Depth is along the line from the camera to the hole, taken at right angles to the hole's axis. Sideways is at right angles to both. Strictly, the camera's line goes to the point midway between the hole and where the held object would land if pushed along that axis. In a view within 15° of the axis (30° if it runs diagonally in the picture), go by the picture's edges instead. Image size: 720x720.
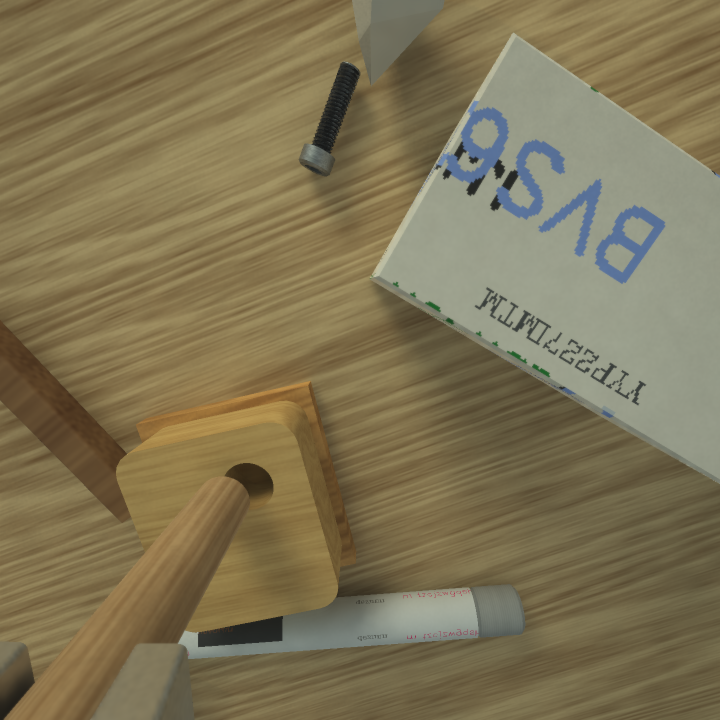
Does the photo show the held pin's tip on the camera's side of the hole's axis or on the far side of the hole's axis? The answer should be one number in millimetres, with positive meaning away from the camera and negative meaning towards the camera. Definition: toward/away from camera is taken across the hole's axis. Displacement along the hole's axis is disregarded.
2.3
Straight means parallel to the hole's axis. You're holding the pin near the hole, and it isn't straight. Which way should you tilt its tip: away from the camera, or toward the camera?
toward
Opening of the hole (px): (248, 486)
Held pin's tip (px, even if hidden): (224, 499)
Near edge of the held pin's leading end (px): (235, 481)
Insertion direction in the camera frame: [0.00, -0.21, 0.98]
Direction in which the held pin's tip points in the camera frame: [0.00, -0.17, 0.98]
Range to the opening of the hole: 9.9 cm
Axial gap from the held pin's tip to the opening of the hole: 4.7 mm
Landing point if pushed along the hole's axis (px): (231, 488)
